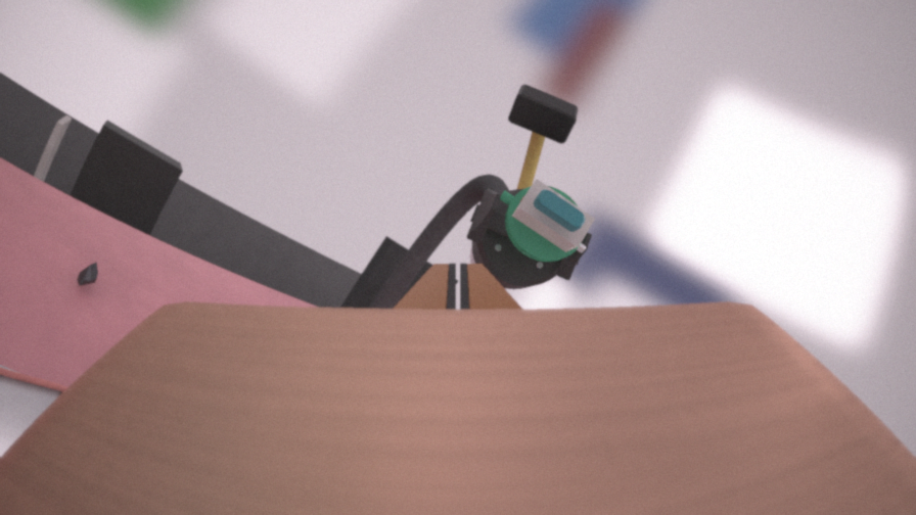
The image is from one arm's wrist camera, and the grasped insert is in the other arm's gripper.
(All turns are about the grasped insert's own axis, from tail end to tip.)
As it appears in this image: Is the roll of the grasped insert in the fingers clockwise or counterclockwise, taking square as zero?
clockwise

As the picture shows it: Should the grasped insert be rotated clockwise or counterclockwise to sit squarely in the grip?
counterclockwise

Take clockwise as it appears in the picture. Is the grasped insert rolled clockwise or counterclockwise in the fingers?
clockwise

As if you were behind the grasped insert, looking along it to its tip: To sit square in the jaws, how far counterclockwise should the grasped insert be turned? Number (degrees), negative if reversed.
-12
